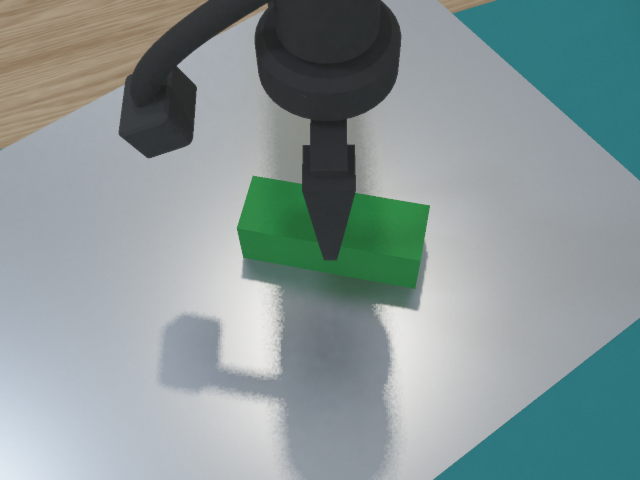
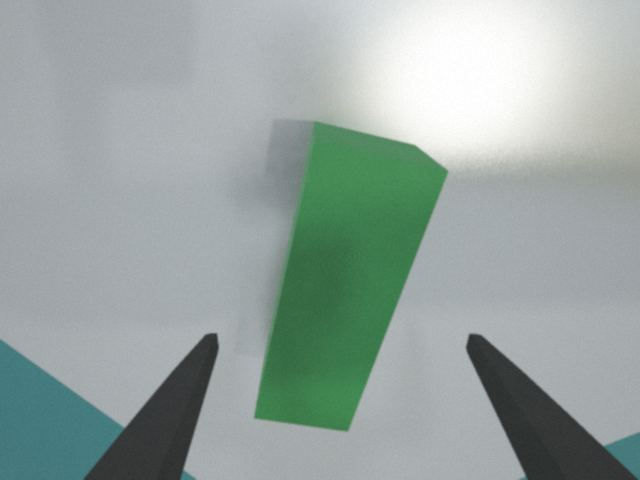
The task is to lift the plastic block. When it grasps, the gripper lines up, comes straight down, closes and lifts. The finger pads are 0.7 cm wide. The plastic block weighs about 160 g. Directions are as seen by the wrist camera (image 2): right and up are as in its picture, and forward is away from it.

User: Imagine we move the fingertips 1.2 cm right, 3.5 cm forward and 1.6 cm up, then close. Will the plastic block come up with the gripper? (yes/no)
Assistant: yes

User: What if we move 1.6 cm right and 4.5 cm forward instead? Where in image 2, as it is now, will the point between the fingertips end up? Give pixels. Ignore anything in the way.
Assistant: [374, 311]

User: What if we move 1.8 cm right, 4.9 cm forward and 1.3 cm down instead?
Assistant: [377, 340]

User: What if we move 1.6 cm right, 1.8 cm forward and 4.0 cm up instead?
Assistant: [383, 213]

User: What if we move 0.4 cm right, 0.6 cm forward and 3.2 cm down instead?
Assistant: [356, 433]

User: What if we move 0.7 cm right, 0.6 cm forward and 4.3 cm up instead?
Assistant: [362, 201]

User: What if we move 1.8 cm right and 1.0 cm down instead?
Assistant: [403, 371]
